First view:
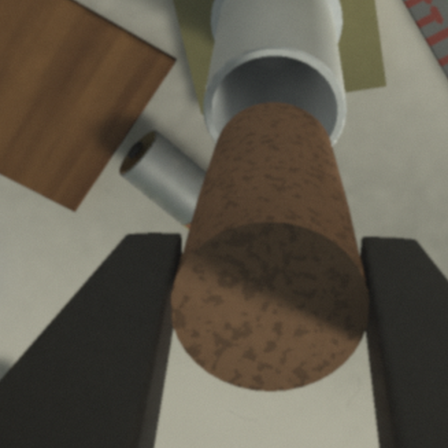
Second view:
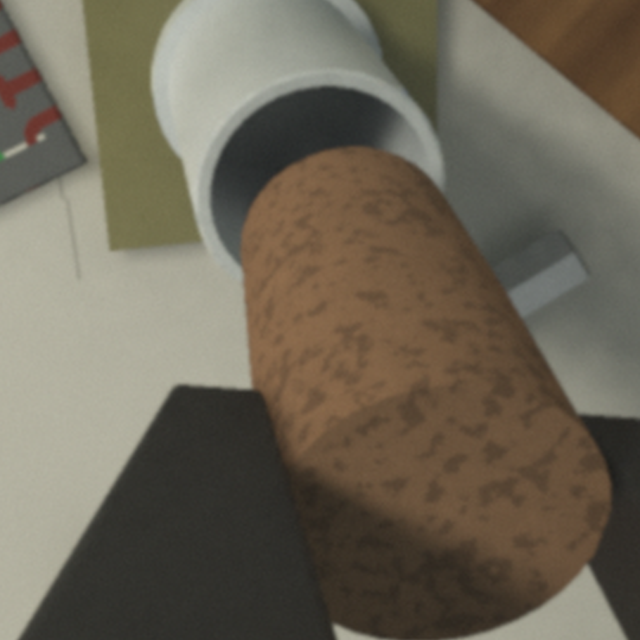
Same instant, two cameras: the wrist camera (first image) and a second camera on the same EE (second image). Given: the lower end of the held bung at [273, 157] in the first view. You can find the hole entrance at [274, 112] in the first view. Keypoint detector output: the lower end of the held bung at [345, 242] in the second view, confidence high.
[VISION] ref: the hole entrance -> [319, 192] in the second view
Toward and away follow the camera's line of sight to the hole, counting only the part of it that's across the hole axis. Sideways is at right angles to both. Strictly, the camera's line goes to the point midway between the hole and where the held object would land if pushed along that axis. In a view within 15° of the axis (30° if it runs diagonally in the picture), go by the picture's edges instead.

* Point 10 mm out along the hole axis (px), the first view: [274, 141]
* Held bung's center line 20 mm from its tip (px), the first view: [272, 219]
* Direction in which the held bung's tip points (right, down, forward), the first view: [0.00, -0.30, 0.95]
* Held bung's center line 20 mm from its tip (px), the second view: [384, 358]
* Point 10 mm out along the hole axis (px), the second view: [336, 227]
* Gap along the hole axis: 15 mm
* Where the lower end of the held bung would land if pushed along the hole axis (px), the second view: [320, 189]
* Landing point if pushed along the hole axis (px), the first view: [274, 113]

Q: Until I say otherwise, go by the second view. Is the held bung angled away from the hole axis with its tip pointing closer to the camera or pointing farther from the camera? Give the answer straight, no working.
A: Closer

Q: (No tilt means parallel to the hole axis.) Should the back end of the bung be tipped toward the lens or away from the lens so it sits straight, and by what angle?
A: Toward the lens, 6°

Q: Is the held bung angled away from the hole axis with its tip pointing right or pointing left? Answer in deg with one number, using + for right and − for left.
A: 4

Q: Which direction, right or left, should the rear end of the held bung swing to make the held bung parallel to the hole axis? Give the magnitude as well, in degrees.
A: 4° right

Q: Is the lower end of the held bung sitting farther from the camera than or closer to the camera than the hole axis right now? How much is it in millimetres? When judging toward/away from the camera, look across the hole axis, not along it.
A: 0 mm

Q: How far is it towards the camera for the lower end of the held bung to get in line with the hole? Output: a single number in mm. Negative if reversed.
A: 0
